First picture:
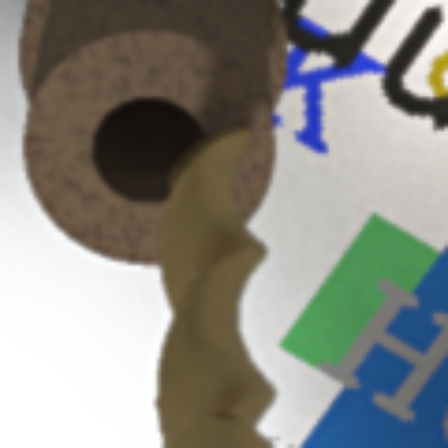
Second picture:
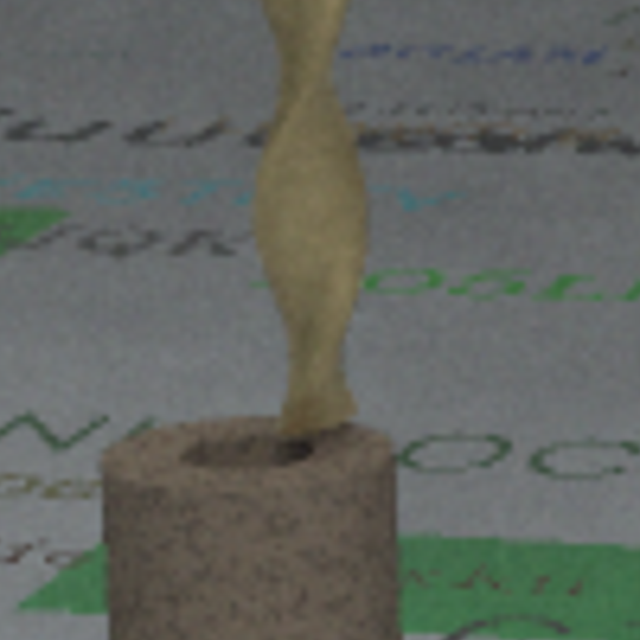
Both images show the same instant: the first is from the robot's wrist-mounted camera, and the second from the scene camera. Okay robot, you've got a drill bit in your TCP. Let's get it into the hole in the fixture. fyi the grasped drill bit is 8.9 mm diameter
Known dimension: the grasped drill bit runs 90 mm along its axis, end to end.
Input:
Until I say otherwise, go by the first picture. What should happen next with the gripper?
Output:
Tilt the drill bit's rear end 2.1° closer to the camera, pivoting on its leading end. Shift the drill bit 5 mm left. Then slide it straight in.
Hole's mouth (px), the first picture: (149, 150)
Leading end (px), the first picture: (211, 159)
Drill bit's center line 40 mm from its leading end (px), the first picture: (215, 394)
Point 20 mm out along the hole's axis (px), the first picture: (145, 245)
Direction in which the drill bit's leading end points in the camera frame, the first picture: [0.03, -0.34, 0.94]
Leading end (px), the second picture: (317, 420)
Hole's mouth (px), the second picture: (247, 453)
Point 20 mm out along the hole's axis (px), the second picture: (236, 193)
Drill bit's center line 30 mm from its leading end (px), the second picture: (304, 32)
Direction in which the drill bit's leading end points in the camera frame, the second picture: [0.03, 0.98, 0.22]
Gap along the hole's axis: 2 mm
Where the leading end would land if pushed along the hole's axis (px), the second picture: (318, 446)
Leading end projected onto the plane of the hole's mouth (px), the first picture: (211, 150)
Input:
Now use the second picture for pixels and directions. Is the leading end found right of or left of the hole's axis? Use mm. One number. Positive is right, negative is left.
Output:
+5
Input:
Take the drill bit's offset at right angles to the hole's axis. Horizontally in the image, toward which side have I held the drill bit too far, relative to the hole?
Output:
The right.
